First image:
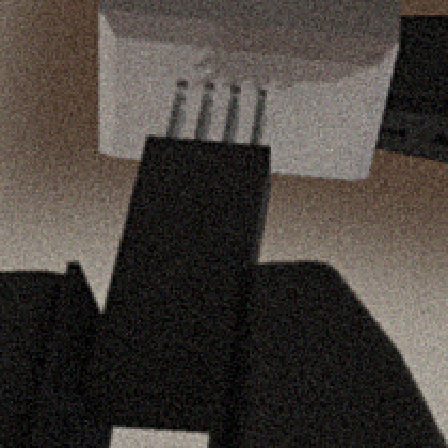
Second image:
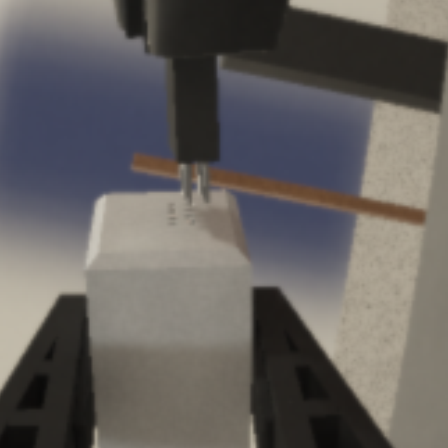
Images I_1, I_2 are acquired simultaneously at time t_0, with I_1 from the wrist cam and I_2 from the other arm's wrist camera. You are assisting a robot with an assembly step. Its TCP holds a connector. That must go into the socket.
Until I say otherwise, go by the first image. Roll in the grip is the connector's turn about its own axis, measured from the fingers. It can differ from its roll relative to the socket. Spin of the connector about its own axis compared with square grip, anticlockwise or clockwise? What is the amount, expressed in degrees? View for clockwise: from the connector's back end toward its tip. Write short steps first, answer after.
Across its tip, its midline runs from (177, 101) to (266, 109)
Square in the fingers, that would run from (177, 104) to (265, 105)
So it's rolled about 7° clockwise
=> Clockwise, 7°
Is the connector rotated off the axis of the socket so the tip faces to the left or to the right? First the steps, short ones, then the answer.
Tip at (221, 105)
30 mm back along its center line: (162, 394)
If it were straight, that would be at (181, 395)
The difference has a component of 19.6 px to the left
At about 12.75 px/mm, that's 19.6 / 12.75 = 1.5 mm
Its back end leans asin(1.5 / 30) = 3° that way, so its tip points to the right
=> Right
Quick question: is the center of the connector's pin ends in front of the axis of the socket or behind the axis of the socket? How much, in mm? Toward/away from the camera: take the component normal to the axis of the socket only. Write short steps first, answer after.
The first image: tip at (221, 105), socket at (221, 97)
The second image: tip at (195, 196), socket at (181, 213)
Let g be the gap along the axis, d the offset away from the first image's camera, and s the offset to the right in the first image
s ≈ 0.1 mm
In the first image it looks 0.7 mm out along the axis: 0.78 g + 0.63 d = 0.7
In the second image it looks 2.1 mm across the axis (right is positive): -1.0 d - 0.01 s = 2.1
Solving: g = 2.6 mm, d = -2.1 mm
=> In front, 2.1 mm
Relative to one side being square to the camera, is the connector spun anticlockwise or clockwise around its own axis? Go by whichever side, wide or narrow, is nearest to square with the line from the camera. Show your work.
Across its tip, its midline runs from (177, 101) to (266, 109)
Square to the camera, that would run from (177, 96) to (265, 113)
So it's rolled about 9° anticlockwise
=> Anticlockwise
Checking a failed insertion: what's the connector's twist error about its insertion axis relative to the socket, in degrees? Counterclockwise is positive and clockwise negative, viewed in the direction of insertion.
5°
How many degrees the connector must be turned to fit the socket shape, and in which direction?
5° clockwise
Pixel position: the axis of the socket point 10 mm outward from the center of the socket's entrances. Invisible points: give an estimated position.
(209, 180)
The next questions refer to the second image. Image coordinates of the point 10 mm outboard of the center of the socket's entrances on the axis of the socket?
(179, 148)
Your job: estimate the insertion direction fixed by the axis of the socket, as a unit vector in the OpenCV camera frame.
[0.04, 0.94, 0.34]
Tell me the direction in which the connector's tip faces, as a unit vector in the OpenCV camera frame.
[0.05, 0.95, 0.29]
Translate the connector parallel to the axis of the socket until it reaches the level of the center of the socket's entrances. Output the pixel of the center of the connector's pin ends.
(195, 213)
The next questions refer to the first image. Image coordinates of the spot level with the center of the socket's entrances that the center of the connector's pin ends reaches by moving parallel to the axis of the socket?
(224, 83)
